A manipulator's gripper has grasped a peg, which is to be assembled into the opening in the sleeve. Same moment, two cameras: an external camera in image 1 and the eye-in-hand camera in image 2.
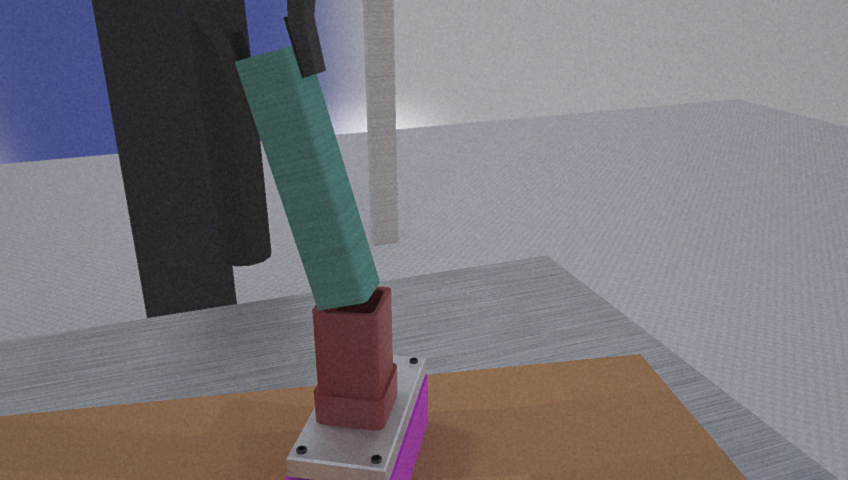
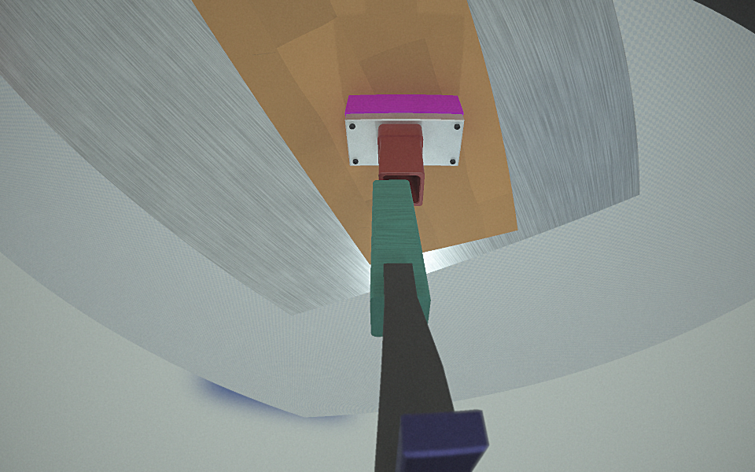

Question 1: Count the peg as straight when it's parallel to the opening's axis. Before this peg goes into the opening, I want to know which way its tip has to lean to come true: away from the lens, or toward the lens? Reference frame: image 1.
Away from the lens

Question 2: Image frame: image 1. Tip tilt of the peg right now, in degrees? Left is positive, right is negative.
-14°

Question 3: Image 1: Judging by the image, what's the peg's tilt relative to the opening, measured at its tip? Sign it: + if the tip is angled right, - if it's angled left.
14°

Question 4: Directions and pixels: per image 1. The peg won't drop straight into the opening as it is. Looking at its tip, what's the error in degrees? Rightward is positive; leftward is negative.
+14°

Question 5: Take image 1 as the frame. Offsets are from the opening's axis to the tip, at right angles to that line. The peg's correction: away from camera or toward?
Away from the camera.

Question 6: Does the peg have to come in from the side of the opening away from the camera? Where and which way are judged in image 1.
No

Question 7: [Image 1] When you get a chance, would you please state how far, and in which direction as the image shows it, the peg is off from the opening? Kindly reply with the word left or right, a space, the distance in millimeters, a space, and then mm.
left 1.4 mm

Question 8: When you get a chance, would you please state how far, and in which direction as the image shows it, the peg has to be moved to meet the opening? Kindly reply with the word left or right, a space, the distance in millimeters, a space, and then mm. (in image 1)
right 1.4 mm
